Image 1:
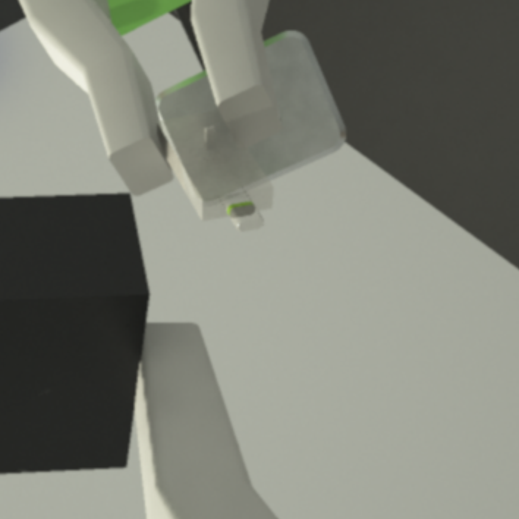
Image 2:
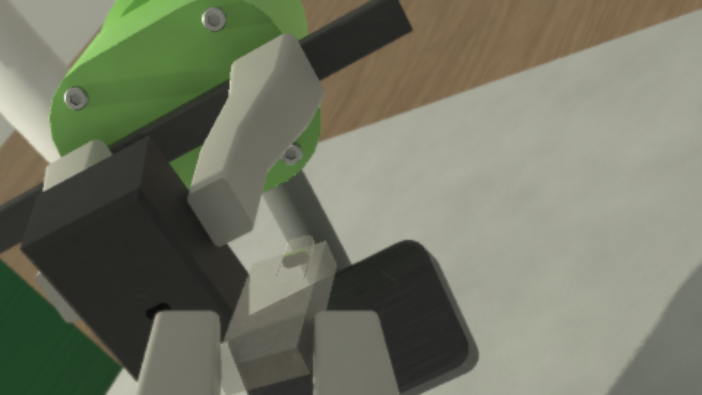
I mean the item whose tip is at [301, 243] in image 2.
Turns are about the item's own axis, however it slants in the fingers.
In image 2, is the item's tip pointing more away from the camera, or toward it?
away
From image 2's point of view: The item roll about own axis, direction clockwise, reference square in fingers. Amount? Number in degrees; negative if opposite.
-25
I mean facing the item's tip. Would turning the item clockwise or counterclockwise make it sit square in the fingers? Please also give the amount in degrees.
counterclockwise, 25°
